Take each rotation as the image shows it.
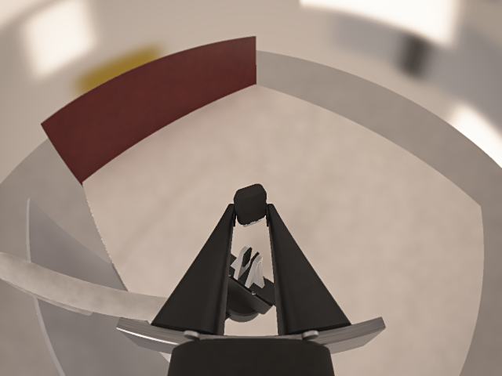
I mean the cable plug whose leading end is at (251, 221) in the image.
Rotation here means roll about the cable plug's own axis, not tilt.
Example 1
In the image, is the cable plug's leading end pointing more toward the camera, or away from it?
Away

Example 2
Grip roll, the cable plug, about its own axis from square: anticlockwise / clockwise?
Anticlockwise

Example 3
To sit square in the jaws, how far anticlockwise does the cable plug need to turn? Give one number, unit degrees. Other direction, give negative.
-22
